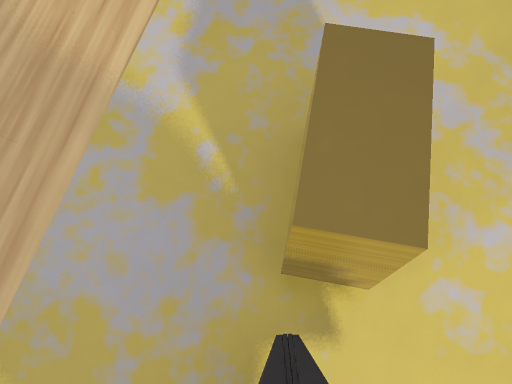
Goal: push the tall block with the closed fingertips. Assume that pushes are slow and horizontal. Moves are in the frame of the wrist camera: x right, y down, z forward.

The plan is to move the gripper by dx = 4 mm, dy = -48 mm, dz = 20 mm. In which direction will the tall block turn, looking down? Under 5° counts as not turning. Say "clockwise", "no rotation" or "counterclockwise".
clockwise

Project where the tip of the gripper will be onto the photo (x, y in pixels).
[292, 200]

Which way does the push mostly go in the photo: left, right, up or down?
up

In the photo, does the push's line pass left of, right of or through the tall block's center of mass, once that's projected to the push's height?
Left of it

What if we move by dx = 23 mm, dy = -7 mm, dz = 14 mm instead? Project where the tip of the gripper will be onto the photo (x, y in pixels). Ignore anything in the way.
[345, 310]
